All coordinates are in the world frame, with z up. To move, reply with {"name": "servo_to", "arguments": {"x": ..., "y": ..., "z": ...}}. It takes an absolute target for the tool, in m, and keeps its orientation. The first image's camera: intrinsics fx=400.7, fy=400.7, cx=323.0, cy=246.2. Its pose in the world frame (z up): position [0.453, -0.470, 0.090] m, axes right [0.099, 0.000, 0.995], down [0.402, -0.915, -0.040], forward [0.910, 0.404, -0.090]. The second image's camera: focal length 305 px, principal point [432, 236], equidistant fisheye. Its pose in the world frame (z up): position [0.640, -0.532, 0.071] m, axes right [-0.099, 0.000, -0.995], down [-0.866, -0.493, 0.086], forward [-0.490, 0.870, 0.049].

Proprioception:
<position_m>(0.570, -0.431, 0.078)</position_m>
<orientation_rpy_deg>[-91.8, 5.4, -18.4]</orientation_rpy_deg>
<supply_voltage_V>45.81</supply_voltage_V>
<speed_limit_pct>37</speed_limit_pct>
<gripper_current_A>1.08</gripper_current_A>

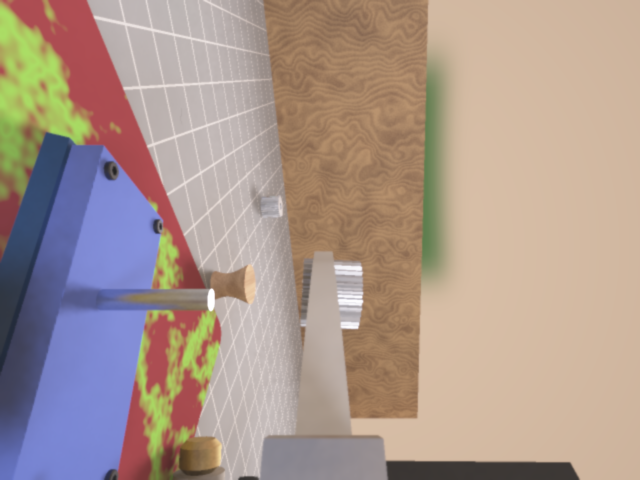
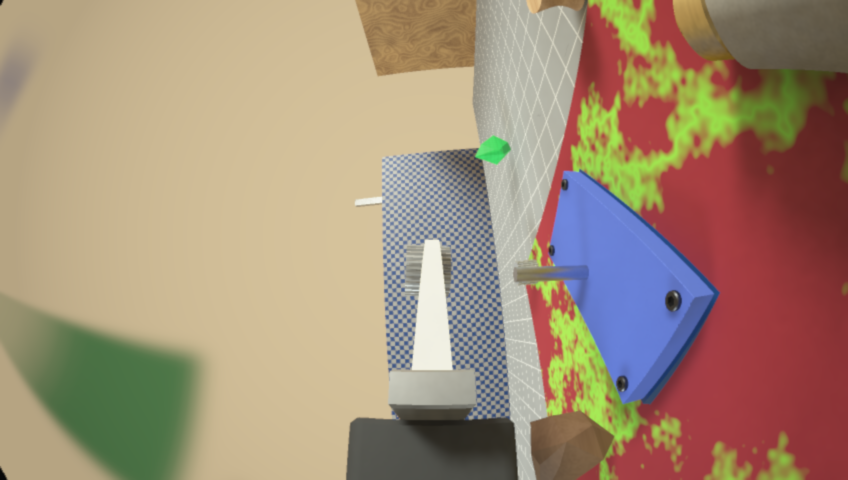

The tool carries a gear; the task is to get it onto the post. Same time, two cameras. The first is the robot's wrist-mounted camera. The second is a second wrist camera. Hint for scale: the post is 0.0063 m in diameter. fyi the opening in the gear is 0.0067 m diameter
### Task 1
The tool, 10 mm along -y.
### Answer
{"name": "servo_to", "arguments": {"x": 0.570, "y": -0.441, "z": 0.078}}
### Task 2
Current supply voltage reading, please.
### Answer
45.81 V
